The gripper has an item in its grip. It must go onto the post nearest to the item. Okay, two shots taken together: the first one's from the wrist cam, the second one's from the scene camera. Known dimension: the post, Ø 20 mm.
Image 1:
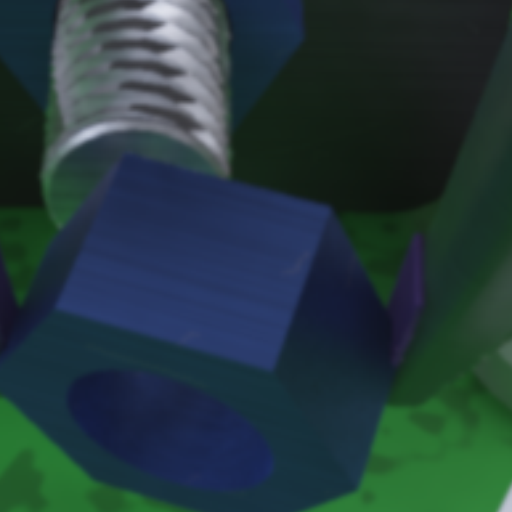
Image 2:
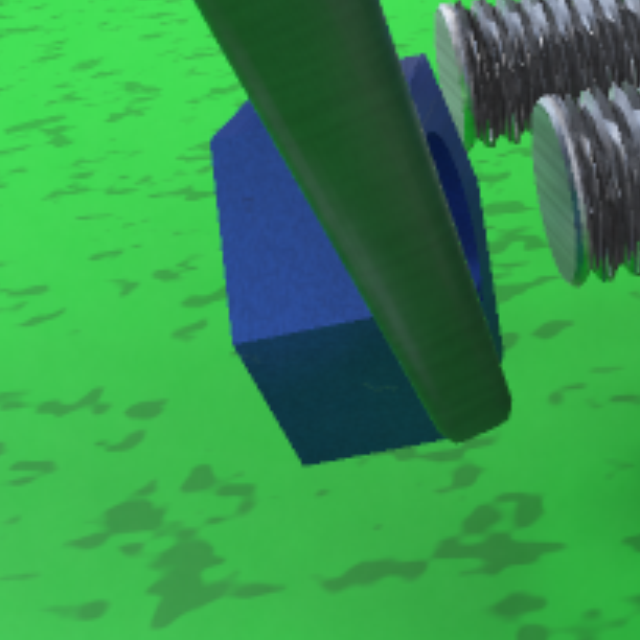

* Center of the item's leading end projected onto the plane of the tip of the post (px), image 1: (223, 202)
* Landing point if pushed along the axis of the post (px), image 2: (573, 216)
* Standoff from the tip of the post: 11.7 mm
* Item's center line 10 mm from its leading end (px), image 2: (351, 258)
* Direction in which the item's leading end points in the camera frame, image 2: [0.97, -0.20, -0.11]
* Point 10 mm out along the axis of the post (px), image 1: (134, 274)
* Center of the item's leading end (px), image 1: (224, 289)
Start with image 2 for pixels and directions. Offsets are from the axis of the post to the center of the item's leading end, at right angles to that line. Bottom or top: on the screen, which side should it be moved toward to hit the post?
top
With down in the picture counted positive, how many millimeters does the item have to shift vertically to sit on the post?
-2.6 mm
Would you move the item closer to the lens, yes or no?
No
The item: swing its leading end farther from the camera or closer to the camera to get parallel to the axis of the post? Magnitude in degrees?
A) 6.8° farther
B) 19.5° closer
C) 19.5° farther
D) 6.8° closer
C
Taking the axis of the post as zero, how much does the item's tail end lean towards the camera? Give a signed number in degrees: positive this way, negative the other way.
-19.5
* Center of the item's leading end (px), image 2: (453, 237)
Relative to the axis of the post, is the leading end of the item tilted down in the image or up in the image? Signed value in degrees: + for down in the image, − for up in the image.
-1.3
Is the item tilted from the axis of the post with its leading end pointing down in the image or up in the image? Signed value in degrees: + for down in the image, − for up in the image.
-1.3
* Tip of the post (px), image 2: (552, 192)
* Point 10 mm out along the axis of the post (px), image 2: (454, 210)
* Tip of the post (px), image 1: (136, 201)
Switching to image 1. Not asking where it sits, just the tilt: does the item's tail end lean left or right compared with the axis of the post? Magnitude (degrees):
18.3° left
